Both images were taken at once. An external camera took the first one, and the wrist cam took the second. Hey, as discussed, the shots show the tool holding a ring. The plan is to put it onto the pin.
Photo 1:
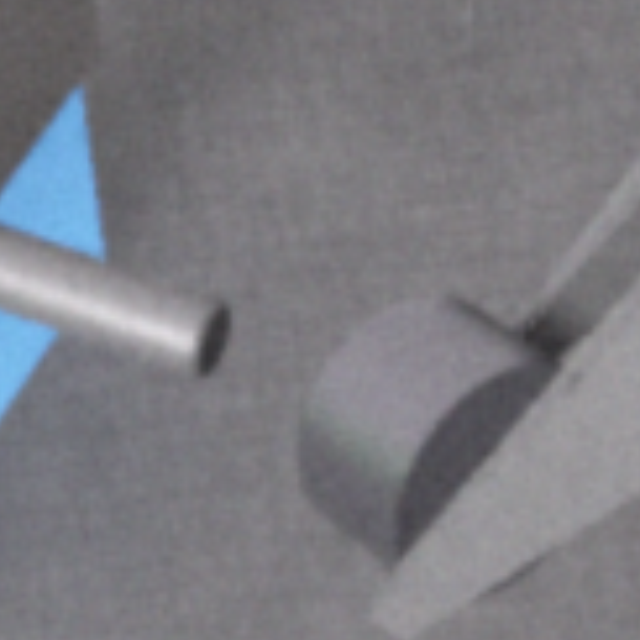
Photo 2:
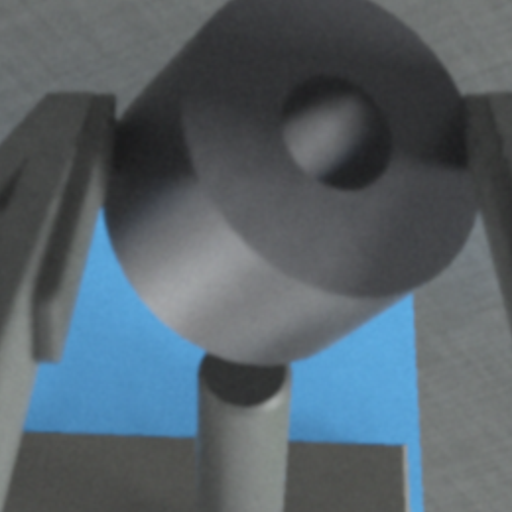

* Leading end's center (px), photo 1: [399, 412]
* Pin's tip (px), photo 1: [214, 341]
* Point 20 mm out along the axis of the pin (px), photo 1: [383, 400]
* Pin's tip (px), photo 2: [245, 370]
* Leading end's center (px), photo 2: [245, 210]
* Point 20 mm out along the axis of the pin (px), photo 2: [251, 237]
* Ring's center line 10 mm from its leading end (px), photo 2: [297, 165]
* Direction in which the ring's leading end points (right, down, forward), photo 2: [-0.46, 0.52, 0.72]
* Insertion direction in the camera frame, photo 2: [-0.04, 0.78, 0.63]
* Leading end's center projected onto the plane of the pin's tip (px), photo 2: [239, 354]
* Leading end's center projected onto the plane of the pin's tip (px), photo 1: [217, 348]

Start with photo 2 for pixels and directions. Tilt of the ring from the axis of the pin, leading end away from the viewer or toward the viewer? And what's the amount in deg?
14° away

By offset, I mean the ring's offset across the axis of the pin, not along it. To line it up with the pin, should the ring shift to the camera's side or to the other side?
the camera's side

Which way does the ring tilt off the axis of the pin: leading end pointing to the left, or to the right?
Left

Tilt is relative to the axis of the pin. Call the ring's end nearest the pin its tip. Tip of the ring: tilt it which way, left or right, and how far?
25° to the right

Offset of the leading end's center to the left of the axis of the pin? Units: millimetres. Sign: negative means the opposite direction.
0.6
